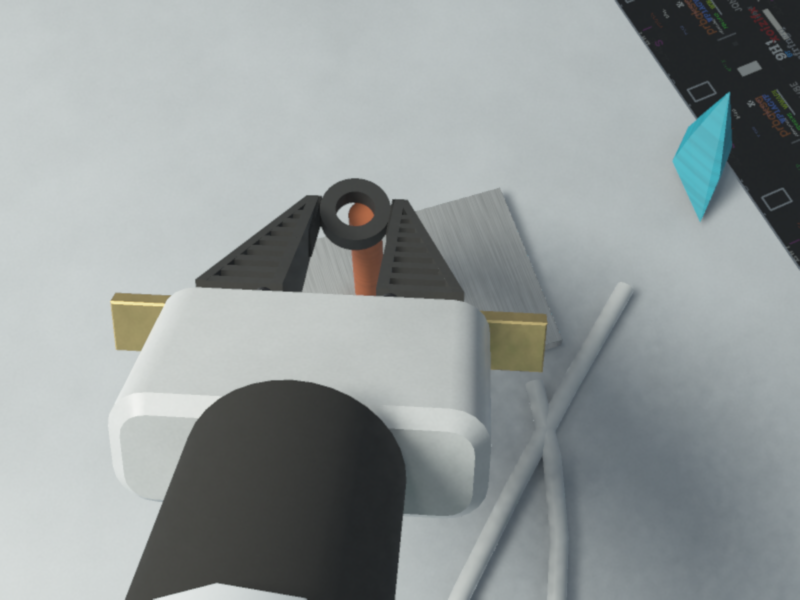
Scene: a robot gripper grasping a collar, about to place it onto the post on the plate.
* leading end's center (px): (355, 219)
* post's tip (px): (364, 214)
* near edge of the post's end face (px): (366, 229)
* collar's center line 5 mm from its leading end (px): (355, 212)
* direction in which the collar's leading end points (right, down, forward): [-0.05, 0.43, 0.90]
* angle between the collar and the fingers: 54 degrees

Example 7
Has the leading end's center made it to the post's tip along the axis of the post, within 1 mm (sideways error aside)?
yes
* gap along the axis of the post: 0.8 mm
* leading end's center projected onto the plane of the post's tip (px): (355, 221)

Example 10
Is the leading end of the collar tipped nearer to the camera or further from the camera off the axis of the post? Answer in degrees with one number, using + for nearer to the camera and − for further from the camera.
0

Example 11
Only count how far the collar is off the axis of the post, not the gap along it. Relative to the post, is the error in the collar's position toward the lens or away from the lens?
Toward the lens

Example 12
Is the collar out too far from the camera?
No

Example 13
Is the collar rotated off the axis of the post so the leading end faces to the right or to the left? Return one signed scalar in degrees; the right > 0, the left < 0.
-3

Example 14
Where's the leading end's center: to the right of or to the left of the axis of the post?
left

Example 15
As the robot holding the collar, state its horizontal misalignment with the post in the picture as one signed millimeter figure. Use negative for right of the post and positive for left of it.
+3.4 mm
